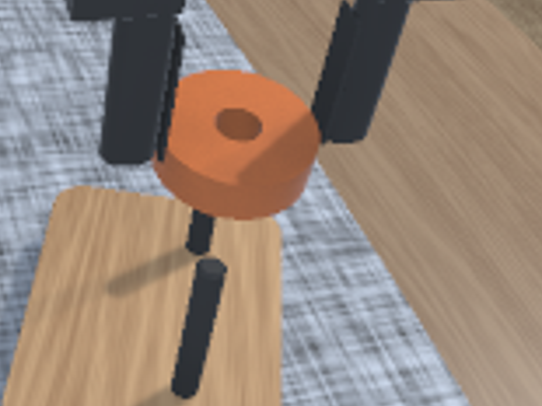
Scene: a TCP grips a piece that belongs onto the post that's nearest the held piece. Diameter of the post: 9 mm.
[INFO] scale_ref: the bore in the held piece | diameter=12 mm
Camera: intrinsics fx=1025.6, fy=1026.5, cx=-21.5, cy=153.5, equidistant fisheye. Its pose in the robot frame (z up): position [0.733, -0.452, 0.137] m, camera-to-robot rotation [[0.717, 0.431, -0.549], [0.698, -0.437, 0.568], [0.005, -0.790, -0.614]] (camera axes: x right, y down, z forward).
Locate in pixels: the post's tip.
(212, 265)
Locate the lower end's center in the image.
(230, 159)
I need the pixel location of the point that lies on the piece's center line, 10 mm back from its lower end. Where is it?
(237, 130)
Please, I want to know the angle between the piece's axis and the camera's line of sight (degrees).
46
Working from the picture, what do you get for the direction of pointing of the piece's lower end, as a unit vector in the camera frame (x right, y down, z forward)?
[0.00, 0.70, 0.71]
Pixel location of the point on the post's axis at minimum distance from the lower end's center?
(235, 150)
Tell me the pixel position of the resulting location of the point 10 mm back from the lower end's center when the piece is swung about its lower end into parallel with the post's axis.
(236, 127)
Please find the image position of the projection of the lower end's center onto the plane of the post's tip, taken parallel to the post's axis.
(206, 273)
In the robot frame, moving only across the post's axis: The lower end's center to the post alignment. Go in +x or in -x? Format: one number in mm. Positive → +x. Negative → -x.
-1
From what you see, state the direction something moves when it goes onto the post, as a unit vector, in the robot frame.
[0.00, 0.00, -1.00]
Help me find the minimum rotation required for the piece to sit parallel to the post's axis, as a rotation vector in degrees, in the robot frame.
[-6, -5, 0]
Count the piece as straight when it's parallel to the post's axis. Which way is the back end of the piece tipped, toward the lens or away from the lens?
Toward the lens
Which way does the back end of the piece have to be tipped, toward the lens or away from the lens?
Away from the lens
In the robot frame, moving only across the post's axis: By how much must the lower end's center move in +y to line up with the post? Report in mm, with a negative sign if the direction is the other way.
4
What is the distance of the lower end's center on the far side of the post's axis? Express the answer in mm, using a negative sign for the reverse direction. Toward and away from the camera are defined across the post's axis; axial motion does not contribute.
-4
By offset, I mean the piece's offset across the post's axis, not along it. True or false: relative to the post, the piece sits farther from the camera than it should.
False
